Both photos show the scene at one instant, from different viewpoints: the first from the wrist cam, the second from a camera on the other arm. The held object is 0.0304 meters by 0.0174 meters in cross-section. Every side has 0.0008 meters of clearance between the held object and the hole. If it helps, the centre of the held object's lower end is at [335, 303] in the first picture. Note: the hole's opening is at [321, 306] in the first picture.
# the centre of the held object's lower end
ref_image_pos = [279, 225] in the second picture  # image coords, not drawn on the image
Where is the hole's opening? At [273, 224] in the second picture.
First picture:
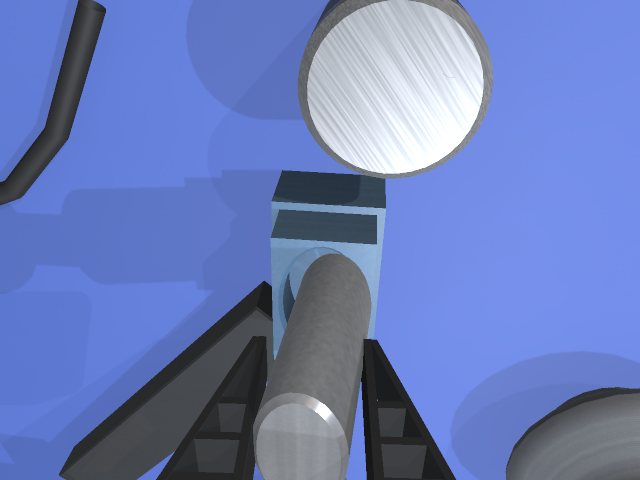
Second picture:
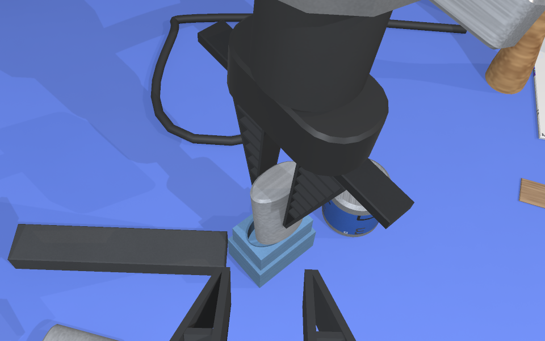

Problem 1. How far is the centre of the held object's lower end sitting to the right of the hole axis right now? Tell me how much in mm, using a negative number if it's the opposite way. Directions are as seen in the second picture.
3.6
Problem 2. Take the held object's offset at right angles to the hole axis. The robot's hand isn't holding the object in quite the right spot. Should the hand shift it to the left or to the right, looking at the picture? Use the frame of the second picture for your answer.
It should shift it to the left.
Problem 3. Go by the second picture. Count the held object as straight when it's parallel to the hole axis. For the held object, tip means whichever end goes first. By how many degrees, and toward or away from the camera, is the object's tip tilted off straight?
2 degrees, toward the camera.
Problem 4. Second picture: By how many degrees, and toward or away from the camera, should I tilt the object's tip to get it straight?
2 degrees, away from the camera.
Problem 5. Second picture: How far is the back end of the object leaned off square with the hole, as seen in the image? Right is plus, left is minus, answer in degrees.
-4°
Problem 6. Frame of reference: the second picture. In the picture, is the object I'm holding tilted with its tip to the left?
No
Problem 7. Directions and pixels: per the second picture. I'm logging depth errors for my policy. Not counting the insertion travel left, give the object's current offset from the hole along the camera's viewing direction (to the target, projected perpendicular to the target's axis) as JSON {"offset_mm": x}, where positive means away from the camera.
{"offset_mm": -1.0}
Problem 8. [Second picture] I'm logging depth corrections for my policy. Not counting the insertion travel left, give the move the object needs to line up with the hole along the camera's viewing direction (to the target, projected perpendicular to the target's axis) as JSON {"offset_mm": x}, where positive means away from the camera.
{"offset_mm": 1.0}
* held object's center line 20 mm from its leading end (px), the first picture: [320, 364]
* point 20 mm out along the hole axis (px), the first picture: [313, 365]
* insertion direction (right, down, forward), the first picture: [0.09, -0.52, 0.85]
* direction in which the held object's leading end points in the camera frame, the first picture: [0.17, -0.53, 0.83]
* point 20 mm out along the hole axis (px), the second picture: [274, 205]
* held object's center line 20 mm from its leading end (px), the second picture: [278, 205]
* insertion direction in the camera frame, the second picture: [-0.04, 0.54, 0.84]
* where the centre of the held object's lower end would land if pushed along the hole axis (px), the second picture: [279, 226]
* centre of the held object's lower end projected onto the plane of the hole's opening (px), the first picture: [335, 301]
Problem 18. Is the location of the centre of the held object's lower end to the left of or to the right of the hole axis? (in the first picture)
right
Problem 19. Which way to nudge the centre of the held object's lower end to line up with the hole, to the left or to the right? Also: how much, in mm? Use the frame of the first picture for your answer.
3.1 mm left
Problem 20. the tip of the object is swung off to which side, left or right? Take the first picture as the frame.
right
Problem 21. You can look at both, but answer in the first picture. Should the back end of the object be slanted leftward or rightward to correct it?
It should be slanted rightward.
